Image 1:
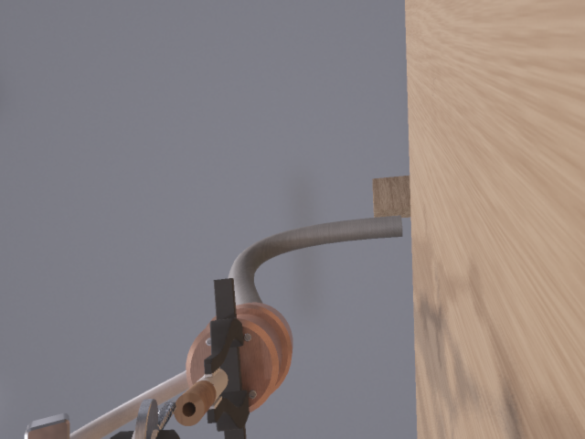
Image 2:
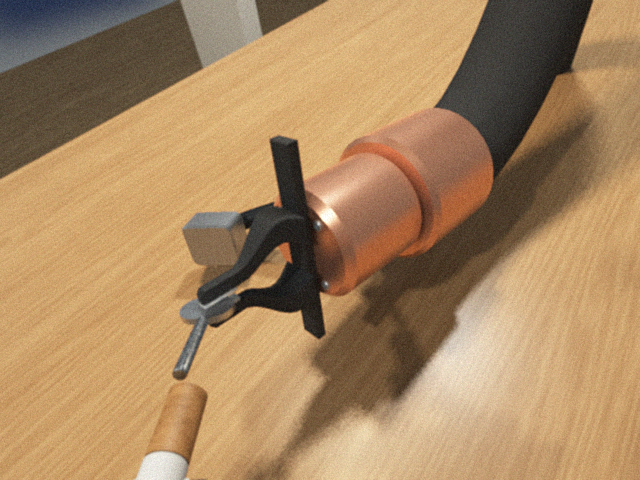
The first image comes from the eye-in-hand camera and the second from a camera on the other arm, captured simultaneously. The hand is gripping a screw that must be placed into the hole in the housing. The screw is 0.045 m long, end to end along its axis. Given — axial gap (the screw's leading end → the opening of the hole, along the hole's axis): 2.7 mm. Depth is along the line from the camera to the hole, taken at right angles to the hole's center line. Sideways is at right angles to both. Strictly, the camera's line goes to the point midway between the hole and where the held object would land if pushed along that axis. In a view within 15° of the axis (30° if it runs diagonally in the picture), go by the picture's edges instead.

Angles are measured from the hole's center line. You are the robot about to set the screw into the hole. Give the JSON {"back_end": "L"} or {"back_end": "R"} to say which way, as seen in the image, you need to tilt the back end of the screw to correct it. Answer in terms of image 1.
{"back_end": "L"}
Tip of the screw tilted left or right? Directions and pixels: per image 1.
Left
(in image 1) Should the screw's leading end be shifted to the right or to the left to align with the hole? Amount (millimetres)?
Right, 6.7 mm
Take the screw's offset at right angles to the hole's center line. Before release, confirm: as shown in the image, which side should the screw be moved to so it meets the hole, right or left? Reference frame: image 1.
Right
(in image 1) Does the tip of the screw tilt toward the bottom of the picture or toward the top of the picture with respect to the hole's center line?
Down
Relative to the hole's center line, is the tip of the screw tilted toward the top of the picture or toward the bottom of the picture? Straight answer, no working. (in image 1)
Down
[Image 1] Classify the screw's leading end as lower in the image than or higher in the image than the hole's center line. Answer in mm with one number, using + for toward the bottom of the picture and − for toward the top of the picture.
-1.7
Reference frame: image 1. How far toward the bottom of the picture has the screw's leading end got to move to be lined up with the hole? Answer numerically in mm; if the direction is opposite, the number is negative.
1.7
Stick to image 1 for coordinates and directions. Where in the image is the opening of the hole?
(188, 409)
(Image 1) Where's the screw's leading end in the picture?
(170, 406)
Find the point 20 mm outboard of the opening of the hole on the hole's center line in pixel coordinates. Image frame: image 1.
(171, 427)
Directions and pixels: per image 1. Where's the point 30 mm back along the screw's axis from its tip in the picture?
(152, 431)
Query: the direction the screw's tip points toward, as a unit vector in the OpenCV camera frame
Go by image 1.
[-0.13, 0.23, 0.96]
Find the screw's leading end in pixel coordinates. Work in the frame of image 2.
(179, 375)
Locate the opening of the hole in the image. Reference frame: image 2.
(188, 394)
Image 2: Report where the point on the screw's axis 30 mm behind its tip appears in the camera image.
(203, 319)
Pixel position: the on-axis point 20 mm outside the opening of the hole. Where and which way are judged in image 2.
(203, 347)
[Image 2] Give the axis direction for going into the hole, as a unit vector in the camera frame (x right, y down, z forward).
[0.00, 0.54, -0.84]
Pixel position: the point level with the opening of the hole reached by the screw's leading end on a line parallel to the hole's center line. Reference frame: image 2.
(176, 382)
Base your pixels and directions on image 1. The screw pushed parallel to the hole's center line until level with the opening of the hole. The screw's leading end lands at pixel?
(172, 404)
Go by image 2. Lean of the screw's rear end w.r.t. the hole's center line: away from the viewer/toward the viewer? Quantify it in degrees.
Away, 8°
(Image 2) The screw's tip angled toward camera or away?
toward
